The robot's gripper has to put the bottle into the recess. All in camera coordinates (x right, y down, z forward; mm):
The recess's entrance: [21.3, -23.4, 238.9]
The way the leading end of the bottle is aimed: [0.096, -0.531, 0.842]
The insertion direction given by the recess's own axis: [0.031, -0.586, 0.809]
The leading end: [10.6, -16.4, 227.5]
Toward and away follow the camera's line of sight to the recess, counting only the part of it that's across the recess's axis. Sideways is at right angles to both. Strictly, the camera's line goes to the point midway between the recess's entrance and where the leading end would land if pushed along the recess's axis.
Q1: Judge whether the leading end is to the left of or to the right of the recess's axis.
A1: left

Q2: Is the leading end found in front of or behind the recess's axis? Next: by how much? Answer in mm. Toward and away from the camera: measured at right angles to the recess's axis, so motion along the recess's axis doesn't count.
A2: 1.8 mm in front

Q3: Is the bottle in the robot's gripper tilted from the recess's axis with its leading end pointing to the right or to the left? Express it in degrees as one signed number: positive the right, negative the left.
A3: 3

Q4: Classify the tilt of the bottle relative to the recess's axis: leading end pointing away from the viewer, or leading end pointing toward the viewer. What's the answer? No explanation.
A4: away
